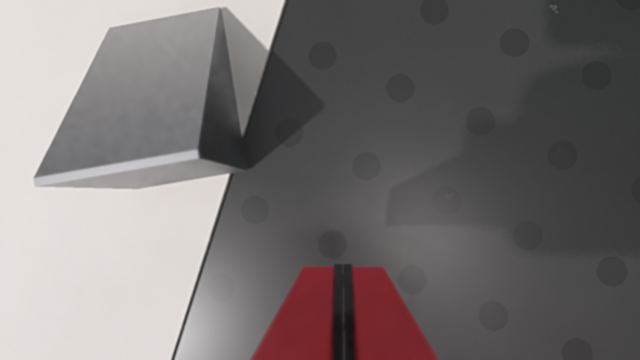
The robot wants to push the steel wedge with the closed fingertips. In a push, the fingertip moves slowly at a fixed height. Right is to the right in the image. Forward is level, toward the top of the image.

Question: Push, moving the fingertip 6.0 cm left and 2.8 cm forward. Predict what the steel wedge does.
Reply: It slides, and turns clockwise by about 10° (seen from above).
